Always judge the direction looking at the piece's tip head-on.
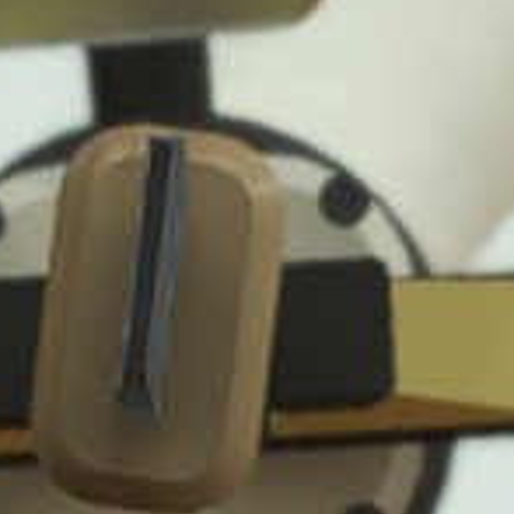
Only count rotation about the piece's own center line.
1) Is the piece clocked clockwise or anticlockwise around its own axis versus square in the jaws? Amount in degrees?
clockwise, 11 deg
